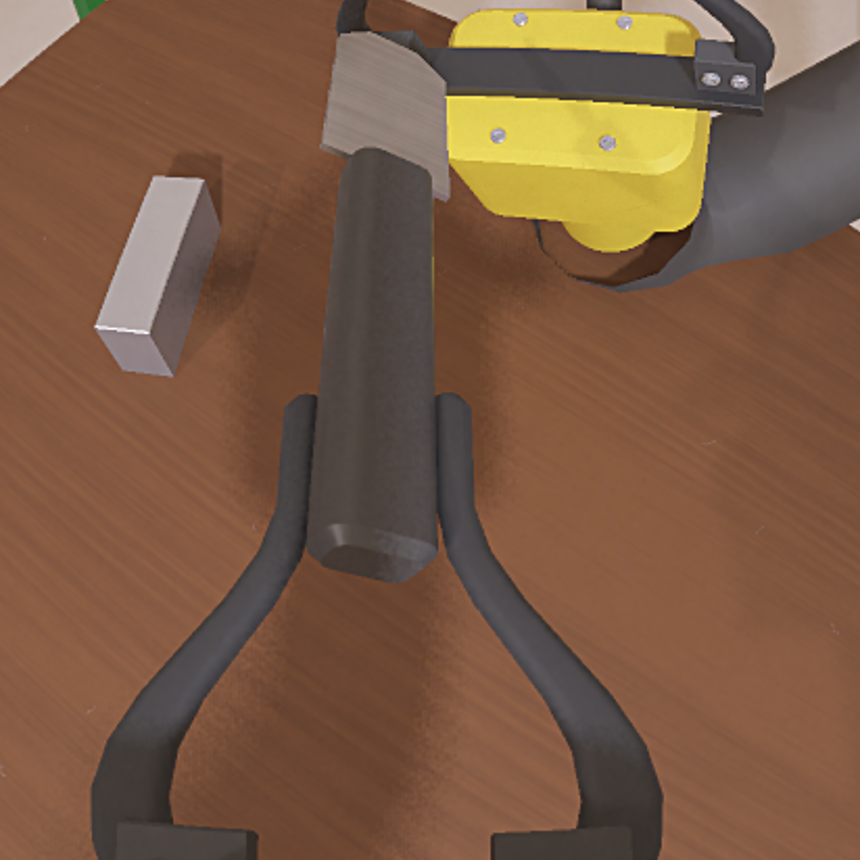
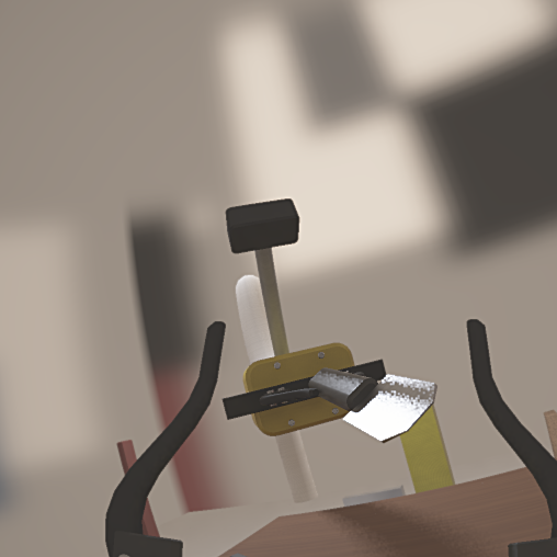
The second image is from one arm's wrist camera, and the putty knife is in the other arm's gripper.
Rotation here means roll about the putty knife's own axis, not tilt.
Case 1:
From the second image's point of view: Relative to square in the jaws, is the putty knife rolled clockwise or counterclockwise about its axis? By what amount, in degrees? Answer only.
Counterclockwise, 30 degrees

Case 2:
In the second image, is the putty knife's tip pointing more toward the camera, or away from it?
Toward

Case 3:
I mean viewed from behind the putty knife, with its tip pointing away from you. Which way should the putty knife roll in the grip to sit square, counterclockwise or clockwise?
Counterclockwise
